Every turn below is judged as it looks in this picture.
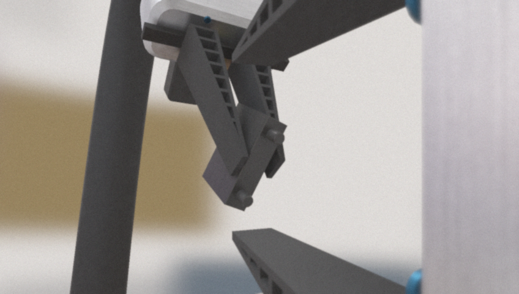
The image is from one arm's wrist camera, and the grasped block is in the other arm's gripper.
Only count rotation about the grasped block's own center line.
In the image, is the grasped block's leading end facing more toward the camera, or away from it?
toward

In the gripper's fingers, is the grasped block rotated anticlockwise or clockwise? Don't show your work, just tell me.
clockwise

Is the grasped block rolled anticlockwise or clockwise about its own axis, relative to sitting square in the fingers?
clockwise
